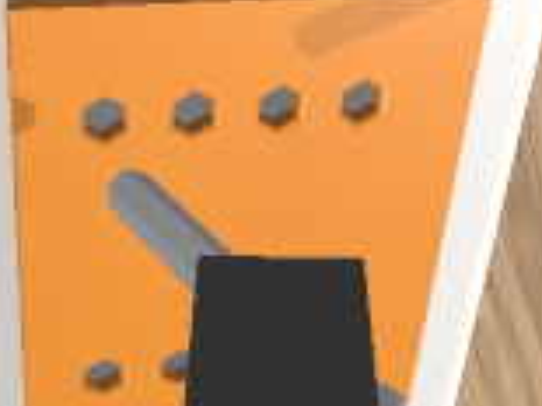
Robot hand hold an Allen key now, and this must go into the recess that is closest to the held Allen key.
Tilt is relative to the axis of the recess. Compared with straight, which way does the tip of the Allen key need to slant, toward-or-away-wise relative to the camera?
Toward the camera
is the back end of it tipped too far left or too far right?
right
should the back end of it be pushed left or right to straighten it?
left
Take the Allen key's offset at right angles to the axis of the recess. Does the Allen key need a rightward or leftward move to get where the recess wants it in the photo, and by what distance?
Rightward, 0.8 mm
